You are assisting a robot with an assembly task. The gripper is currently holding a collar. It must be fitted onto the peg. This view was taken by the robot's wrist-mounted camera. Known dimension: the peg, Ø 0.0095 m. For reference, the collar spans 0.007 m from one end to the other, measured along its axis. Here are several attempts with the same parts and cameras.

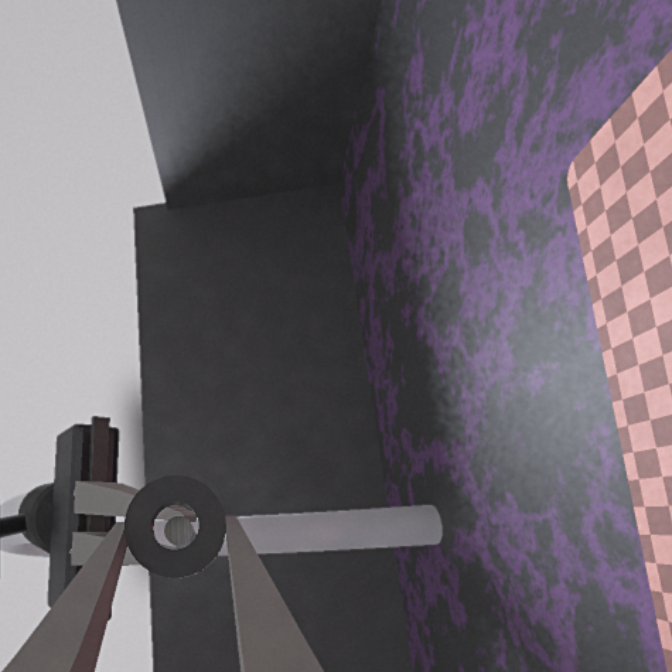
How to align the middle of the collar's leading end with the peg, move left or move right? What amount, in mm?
0 mm
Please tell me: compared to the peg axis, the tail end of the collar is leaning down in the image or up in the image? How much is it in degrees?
0 degrees
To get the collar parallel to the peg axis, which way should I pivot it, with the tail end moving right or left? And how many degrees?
0 degrees
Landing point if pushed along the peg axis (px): [178, 530]

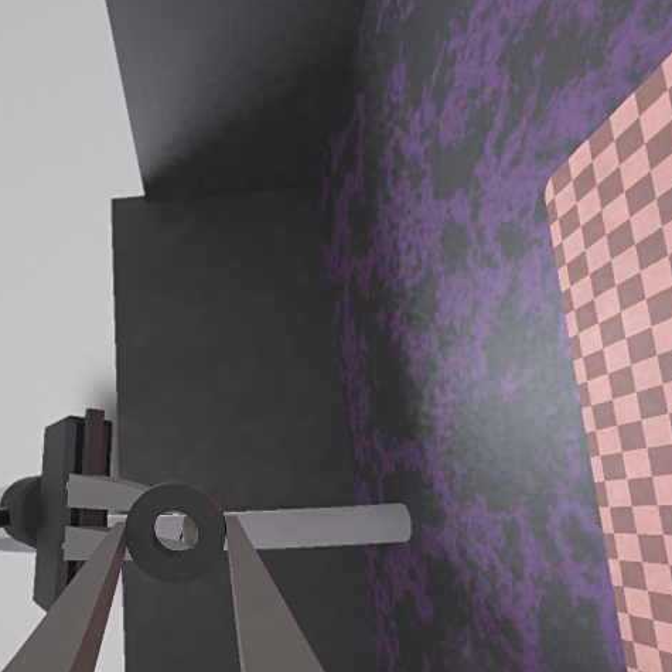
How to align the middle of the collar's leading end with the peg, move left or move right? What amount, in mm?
6 mm right
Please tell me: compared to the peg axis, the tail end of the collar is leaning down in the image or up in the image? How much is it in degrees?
21 degrees down
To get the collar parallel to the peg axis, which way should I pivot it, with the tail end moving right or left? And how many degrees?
8 degrees right
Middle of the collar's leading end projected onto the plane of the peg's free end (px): [177, 530]
